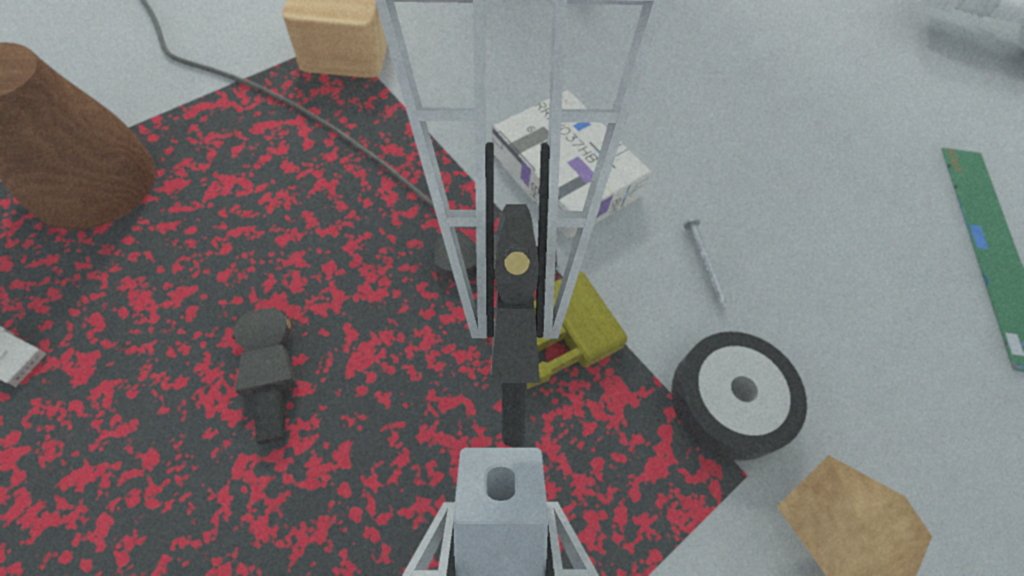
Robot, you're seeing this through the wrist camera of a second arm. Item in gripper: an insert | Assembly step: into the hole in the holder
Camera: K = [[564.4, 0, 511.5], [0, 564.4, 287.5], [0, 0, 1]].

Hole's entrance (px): (500, 481)
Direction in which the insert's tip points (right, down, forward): [-0.01, 0.93, 0.38]
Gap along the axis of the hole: 8.8 mm
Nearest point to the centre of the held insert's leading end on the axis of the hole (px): (501, 446)
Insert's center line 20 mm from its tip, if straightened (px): (514, 347)
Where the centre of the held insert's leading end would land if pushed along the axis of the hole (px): (513, 468)
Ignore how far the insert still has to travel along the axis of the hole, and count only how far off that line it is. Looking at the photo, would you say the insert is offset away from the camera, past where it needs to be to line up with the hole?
Yes
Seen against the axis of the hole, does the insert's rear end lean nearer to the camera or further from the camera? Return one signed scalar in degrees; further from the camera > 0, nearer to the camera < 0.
0
